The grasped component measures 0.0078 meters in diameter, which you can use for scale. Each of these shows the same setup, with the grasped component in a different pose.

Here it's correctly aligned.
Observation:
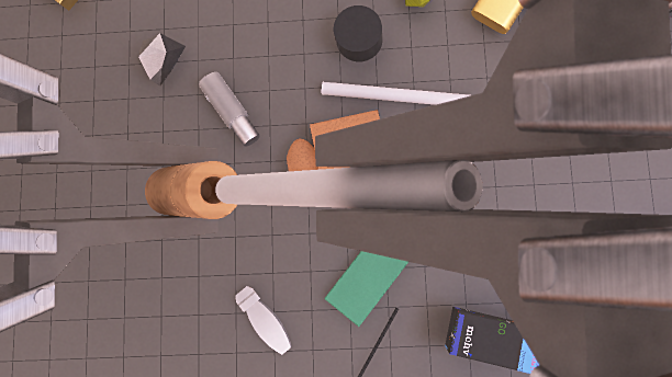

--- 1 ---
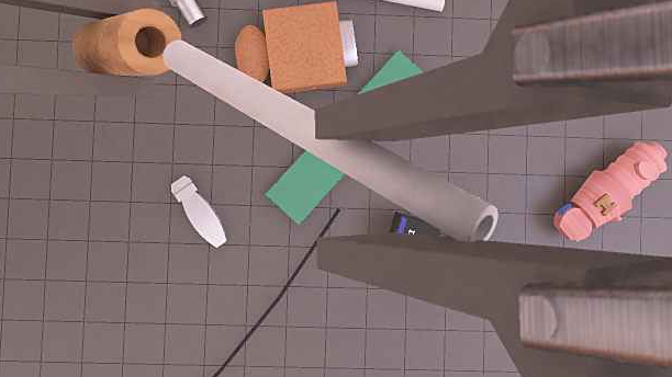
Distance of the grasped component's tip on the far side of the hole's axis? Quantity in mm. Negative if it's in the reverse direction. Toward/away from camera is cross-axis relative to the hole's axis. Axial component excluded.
3.1

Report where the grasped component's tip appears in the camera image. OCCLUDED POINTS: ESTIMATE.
(177, 55)

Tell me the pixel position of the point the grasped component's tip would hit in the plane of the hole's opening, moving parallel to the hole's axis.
(165, 56)

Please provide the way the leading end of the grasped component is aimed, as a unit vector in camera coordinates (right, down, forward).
[-0.69, -0.39, 0.61]

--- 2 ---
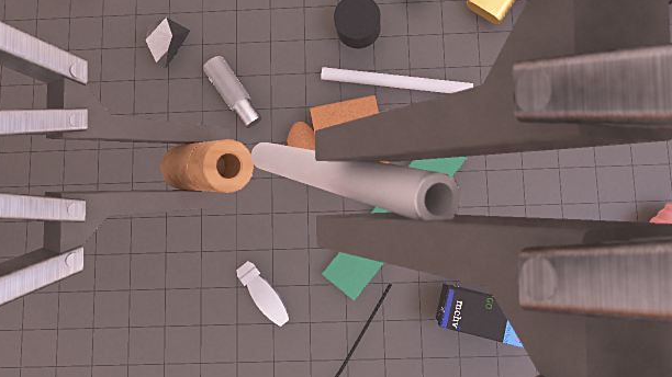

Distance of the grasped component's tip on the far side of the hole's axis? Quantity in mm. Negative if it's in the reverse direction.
0.1

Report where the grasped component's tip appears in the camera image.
(264, 155)

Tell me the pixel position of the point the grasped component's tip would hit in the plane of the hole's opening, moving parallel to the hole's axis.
(229, 157)

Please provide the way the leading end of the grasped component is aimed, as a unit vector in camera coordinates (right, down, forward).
[-0.40, -0.06, 0.91]

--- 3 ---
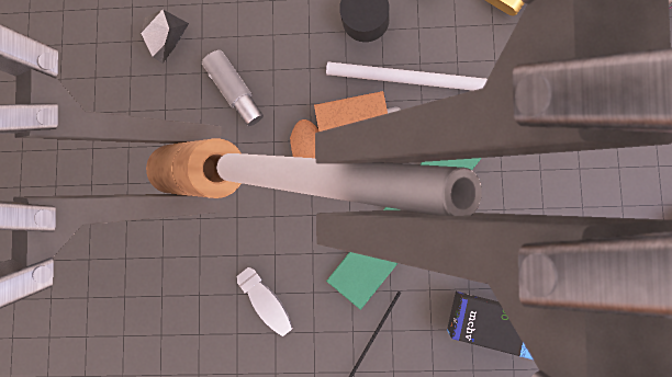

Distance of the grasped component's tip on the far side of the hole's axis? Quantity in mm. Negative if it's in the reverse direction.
1.3

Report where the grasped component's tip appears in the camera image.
(230, 167)

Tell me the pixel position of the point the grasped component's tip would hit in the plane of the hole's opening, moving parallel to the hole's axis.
(222, 167)

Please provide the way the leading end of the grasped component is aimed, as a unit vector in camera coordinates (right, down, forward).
[-0.53, -0.02, 0.85]

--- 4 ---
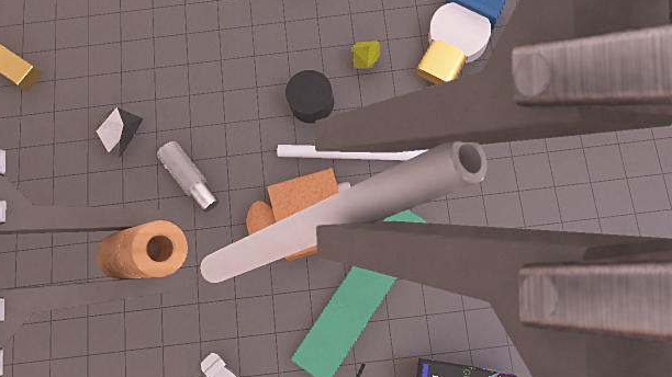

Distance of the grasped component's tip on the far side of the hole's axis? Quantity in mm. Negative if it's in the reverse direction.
4.4

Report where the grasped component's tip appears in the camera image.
(214, 268)

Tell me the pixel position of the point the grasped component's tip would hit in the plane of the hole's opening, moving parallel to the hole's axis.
(176, 271)

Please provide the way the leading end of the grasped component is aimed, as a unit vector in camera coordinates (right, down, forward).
[-0.58, 0.31, 0.75]

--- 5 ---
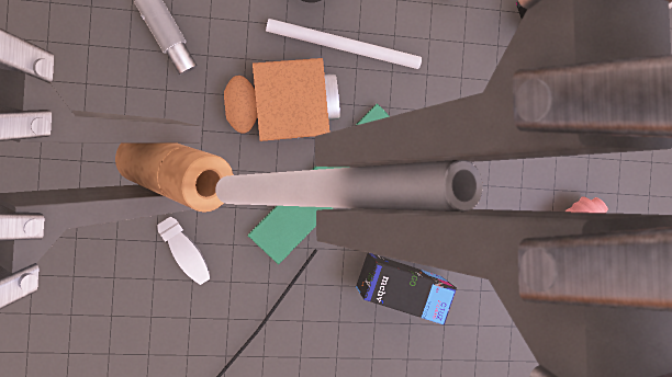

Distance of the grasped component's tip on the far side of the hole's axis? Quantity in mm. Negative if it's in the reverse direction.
-1.5

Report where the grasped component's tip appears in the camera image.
(229, 189)

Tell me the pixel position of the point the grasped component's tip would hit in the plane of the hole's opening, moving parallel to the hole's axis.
(205, 180)

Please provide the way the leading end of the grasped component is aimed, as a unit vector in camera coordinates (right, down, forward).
[-0.54, 0.06, 0.84]

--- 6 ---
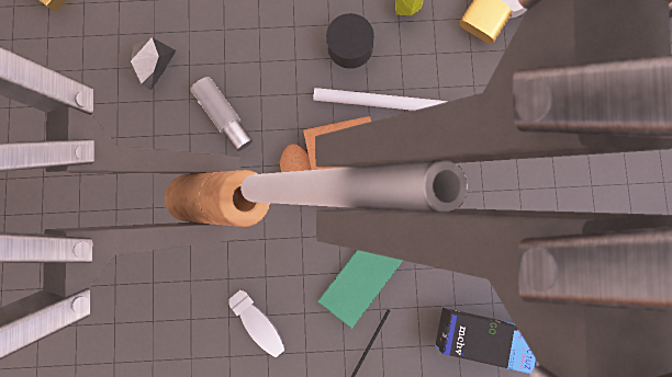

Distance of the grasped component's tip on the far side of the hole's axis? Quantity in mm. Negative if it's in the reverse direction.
-3.2

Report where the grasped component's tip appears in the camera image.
(254, 188)

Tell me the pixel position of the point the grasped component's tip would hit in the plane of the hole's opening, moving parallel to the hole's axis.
(236, 188)

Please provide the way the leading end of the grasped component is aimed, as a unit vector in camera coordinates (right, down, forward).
[-0.44, 0.05, 0.90]

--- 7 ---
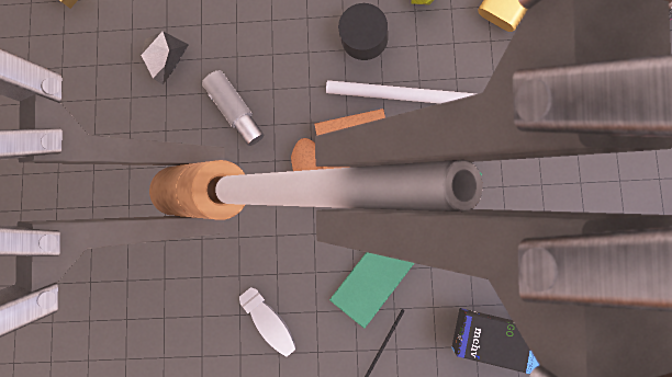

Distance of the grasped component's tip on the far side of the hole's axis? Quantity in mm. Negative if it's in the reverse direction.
-0.1

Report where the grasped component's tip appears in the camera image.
(229, 189)

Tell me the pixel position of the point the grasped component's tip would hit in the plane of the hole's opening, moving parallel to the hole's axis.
(221, 189)

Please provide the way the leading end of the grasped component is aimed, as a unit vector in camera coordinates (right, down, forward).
[-0.54, 0.06, 0.84]
